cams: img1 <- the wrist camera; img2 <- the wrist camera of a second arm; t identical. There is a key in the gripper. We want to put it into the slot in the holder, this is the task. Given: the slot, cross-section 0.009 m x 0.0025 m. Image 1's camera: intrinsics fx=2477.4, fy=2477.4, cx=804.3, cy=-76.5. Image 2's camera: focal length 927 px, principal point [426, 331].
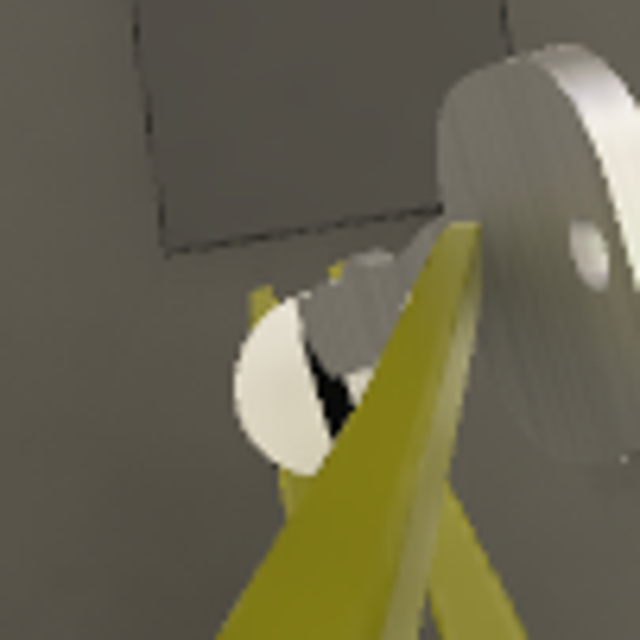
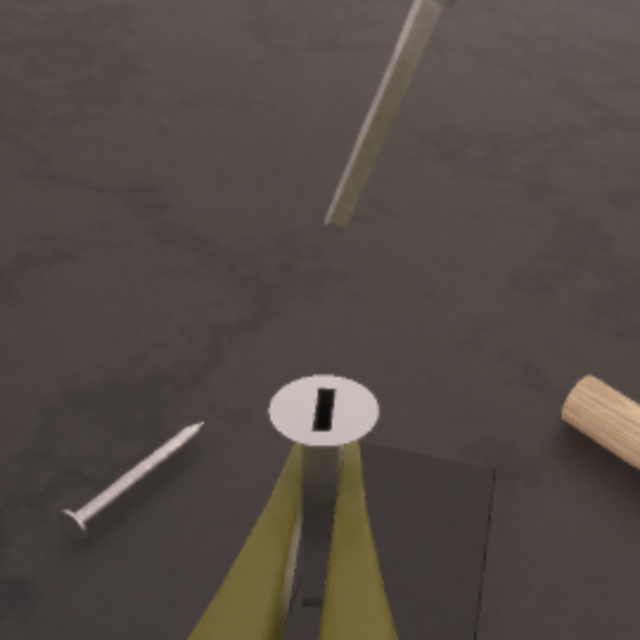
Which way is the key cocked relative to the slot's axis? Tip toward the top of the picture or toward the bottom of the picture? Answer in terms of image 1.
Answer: Down

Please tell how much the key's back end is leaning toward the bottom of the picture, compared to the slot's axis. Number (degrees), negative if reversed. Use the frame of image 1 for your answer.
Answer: -3

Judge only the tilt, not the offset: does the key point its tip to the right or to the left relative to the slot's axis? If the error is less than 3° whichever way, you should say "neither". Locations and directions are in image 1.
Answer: Left

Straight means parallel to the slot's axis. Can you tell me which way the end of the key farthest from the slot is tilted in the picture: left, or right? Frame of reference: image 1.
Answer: Right

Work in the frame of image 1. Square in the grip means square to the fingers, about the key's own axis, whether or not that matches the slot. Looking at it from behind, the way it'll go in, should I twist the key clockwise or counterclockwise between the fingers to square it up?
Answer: clockwise

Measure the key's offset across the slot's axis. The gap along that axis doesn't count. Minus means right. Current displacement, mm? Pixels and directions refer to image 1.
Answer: 1 mm

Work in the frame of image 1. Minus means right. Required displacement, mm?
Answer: -1 mm

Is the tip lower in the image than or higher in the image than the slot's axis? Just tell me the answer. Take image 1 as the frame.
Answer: Higher
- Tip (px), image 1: [313, 313]
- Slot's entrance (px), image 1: [330, 382]
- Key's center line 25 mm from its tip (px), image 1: [447, 283]
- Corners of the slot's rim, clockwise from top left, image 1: [298, 332], [329, 322], [362, 432], [331, 443]
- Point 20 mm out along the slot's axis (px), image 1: [329, 381]
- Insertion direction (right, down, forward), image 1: [-0.18, 0.18, 0.97]
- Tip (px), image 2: [332, 225]
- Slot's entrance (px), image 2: [324, 409]
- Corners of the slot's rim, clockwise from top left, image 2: [318, 388], [336, 389], [330, 432], [311, 431]
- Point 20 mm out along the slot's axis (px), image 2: [326, 284]
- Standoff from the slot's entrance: 26 mm
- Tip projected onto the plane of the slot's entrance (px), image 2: [329, 387]
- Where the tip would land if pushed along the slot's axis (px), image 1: [316, 324]
